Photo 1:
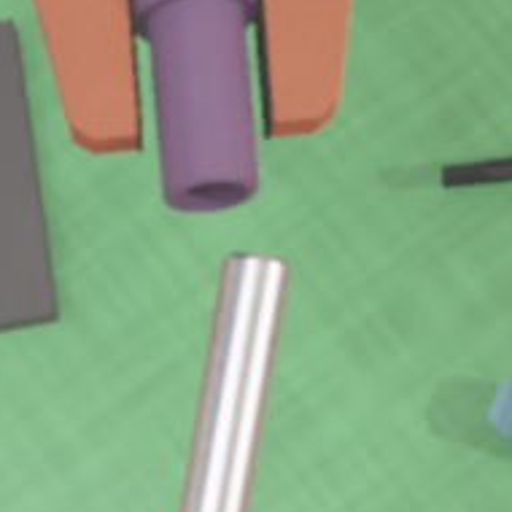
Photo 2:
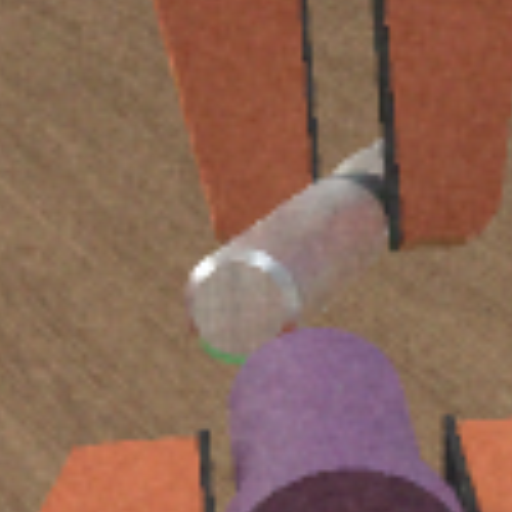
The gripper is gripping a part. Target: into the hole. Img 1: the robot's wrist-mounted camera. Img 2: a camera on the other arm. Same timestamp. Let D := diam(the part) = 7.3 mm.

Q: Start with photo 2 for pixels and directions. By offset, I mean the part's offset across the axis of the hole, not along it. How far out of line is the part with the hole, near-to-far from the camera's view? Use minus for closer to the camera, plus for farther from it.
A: -4 mm
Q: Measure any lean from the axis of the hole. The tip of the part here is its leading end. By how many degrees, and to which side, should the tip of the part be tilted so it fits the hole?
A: 13° to the right
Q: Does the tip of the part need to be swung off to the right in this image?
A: Yes.
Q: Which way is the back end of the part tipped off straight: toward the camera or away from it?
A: The back end is tipped away from the camera.
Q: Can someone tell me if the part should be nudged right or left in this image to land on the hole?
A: It should be nudged right.
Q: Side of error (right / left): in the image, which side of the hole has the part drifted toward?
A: Left
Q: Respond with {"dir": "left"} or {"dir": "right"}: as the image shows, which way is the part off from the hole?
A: {"dir": "left"}
